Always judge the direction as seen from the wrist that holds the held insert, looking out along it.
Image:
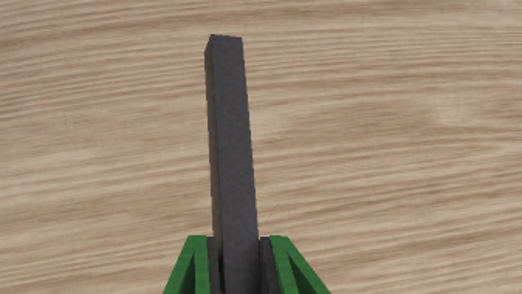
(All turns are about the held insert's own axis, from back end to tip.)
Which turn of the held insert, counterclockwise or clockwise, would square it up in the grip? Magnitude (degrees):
11 degrees counterclockwise
